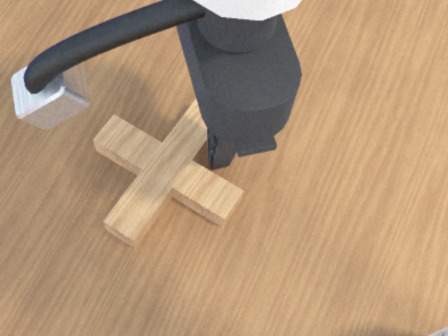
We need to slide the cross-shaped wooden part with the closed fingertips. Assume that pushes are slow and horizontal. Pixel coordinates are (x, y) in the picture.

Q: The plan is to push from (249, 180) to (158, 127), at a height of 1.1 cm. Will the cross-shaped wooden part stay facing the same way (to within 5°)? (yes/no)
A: no

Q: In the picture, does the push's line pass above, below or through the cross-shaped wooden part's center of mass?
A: Above it

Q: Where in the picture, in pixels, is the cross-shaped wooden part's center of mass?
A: (167, 170)

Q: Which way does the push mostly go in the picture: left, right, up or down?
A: left
